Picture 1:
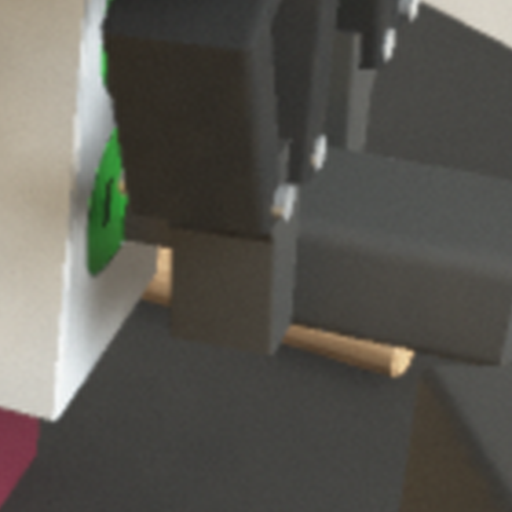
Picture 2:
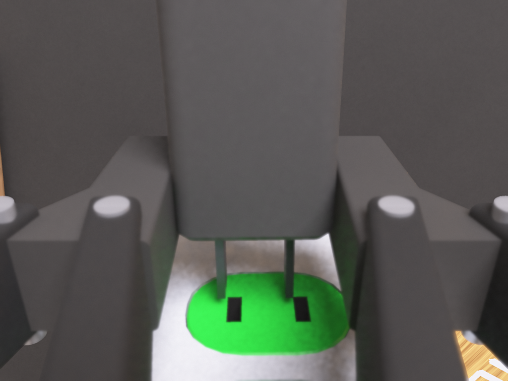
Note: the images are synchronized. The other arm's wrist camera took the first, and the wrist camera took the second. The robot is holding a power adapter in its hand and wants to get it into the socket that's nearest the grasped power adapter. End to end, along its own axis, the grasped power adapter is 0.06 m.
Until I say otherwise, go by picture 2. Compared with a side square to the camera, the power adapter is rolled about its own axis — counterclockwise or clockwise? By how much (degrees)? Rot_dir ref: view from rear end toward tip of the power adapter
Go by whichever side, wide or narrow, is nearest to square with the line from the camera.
0 deg
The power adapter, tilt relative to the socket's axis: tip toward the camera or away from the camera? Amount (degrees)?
Away, 1 deg
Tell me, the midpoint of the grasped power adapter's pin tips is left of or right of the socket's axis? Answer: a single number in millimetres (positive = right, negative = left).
-2.4
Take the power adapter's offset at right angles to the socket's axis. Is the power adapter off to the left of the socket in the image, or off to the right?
It's off to the left.
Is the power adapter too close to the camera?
No.
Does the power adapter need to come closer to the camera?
Yes.
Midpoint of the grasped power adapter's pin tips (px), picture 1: x=137, y=199
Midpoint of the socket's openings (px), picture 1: x=122, y=183
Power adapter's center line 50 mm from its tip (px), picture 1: x=467, y=266
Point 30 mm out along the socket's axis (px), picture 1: x=316, y=226
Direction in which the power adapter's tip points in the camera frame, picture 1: [-0.91, -0.26, 0.34]
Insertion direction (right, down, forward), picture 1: [-0.90, -0.27, 0.34]
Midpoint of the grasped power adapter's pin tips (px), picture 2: x=255, y=289
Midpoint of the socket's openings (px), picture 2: x=268, y=308
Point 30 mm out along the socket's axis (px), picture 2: x=269, y=161
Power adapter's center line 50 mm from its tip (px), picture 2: x=251, y=20
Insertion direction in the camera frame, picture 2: [0.00, 0.90, 0.43]
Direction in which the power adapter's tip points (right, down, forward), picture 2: [0.01, 0.90, 0.44]
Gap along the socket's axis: 1.9 mm
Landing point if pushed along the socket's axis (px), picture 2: x=255, y=297
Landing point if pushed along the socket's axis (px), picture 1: x=125, y=196
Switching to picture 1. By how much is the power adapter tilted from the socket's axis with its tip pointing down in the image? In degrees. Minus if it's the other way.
1
